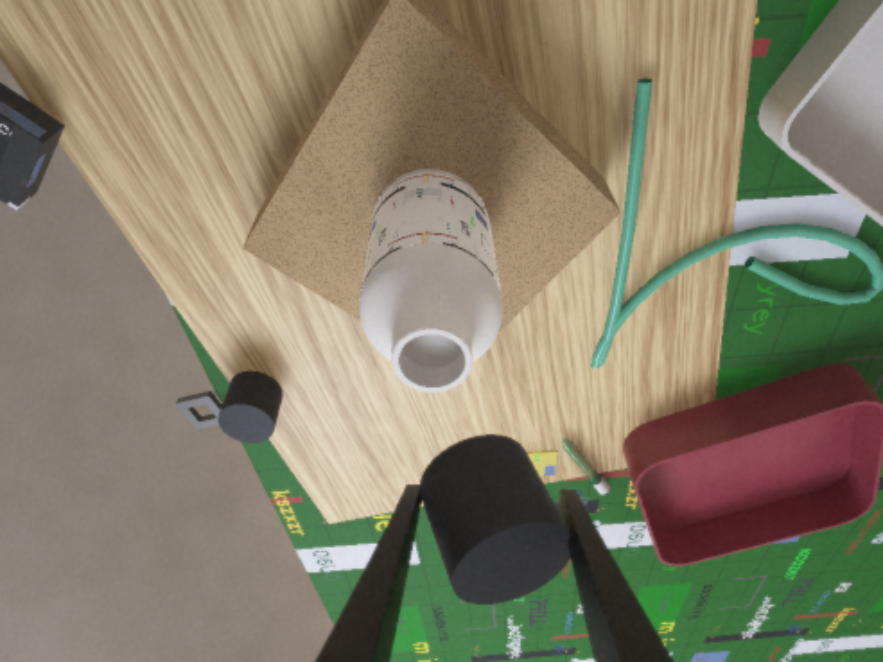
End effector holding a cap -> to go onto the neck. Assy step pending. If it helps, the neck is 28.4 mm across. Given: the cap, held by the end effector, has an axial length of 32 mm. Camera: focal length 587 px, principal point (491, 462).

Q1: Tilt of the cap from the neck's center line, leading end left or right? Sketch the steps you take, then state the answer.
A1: Leading end at (474, 477)
30 mm back along its center line: (512, 561)
If it were straight, that would be at (481, 567)
The difference has a component of 31.3 px right
At about 4.0 px/mm, that's 31.3 / 4.0 = 7.8 mm
Its back end leans asin(7.8 / 30) = 15° that way, so its leading end points left
So: left

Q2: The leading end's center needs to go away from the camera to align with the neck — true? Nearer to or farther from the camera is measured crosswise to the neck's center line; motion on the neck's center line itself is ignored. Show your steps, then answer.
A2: Leading end at (474, 477), neck at (432, 362)
Gap along the axis ≈ 55.7 mm
Pushed straight on, it lands at (466, 356)
Its miss has a component of 5.1 px toward the camera
Scale that way ≈ 2.32 px/mm
Offset = 5.1 / 2.32 = 2.2 mm
So: yes

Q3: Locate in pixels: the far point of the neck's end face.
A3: (434, 391)

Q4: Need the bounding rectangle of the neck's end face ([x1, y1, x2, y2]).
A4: [392, 329, 471, 391]

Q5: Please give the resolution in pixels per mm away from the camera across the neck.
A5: 2.3

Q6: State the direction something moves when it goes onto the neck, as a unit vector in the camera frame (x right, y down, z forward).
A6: [-0.07, -0.74, 0.67]

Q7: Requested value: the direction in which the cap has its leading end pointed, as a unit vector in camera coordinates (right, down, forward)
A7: [-0.33, -0.68, 0.65]

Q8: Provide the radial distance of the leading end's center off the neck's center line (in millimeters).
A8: 12.2 mm
